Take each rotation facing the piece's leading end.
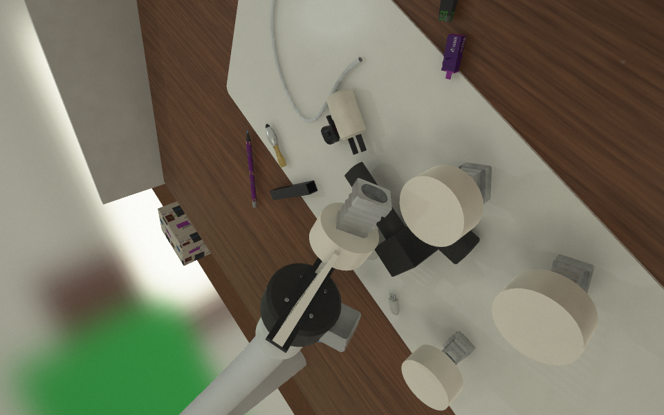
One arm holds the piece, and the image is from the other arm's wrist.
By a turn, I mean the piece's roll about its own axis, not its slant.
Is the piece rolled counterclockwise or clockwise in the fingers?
Counterclockwise

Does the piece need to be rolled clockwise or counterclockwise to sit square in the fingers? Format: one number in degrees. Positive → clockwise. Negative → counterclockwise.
20.5
